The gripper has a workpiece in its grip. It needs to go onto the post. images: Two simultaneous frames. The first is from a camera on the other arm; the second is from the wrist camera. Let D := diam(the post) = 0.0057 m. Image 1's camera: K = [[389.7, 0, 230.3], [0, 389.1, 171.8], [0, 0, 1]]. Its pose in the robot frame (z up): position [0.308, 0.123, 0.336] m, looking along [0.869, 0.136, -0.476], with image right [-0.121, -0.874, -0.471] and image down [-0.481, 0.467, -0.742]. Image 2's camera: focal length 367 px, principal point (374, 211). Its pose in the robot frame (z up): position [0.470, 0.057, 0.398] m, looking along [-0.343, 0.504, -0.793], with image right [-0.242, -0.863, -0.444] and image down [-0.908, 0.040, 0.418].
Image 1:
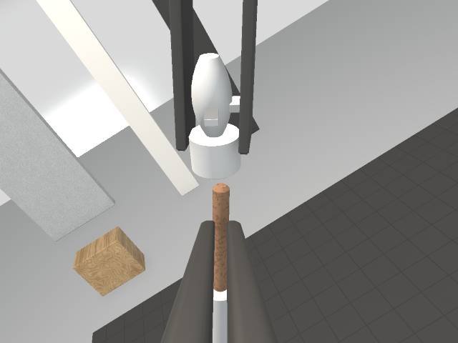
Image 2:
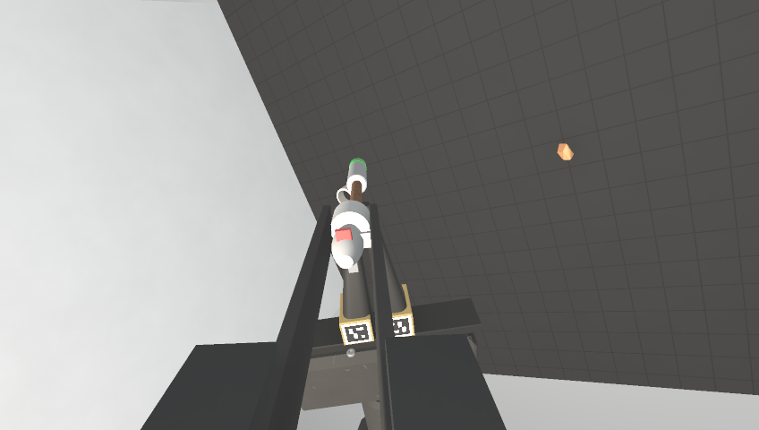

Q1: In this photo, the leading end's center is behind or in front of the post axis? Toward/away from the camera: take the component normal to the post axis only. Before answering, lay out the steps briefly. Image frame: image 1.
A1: Image 1: leading end at (216, 166), post at (221, 185)
Image 2: leading end at (351, 217), post at (355, 209)
Let g be the gap along the axis, d the offset away from image 1's camera, and s the offset to the right in image 1
s ≈ -1.6 mm
In image 1 it looks 6.2 mm out along the axis: 0.88 g + 0.48 d = 6.2
In image 2 it looks 3.4 mm out along the axis: 0.3 g - 0.93 d - 0.2 s = 3.4
Solving: g = 7.5 mm, d = -0.9 mm
=> in front
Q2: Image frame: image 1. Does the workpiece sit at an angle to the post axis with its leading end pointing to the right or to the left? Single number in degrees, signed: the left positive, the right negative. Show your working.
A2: Leading end at (216, 166)
30 mm back along its center line: (210, 74)
If it were straight, that would be at (216, 71)
The difference has a component of 5.9 px to the left
At about 3.56 px/mm, that's 5.9 / 3.56 = 1.7 mm
Its rear end leans asin(1.7 / 30) = 3° that way, so its leading end points to the right
=> -3
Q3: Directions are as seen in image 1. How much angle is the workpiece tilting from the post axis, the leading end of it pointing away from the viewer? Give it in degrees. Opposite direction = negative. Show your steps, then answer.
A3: Leading end at (216, 166)
30 mm back along its center line: (210, 74)
If it were straight, that would be at (216, 71)
The difference has a component of 2.6 px toward the viewer
At about 0.79 px/mm, that's 2.6 / 0.79 = 3.3 mm
Its rear end leans asin(3.3 / 30) = 6° that way, so its leading end points away from the viewer
=> 6
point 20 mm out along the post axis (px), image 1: (221, 128)
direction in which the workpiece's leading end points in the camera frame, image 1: [0.03, 0.84, 0.54]
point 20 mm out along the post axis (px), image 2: (354, 224)
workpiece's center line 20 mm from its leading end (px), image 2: (348, 240)
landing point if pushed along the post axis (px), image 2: (352, 211)
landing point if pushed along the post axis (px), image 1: (216, 186)
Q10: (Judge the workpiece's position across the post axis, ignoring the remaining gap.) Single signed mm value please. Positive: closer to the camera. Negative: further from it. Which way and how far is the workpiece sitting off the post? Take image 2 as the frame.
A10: -1.2
